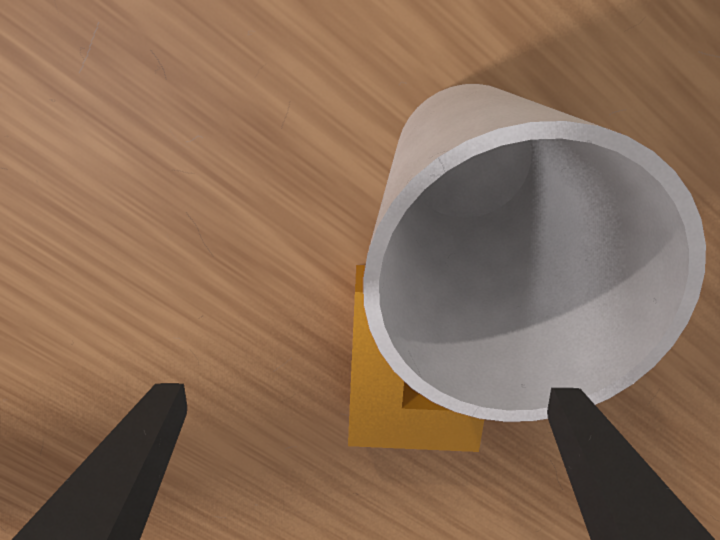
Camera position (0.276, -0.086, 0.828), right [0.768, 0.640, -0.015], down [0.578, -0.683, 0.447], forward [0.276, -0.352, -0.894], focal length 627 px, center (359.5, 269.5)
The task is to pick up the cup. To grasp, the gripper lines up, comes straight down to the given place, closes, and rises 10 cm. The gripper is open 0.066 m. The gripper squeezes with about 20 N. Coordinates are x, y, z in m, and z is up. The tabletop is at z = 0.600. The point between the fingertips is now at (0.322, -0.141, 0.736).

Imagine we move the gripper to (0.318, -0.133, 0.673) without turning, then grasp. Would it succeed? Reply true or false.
true

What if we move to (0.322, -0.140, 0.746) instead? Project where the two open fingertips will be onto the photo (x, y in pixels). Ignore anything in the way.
(172, 429) and (566, 434)

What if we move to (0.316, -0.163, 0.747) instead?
(71, 492) and (445, 497)
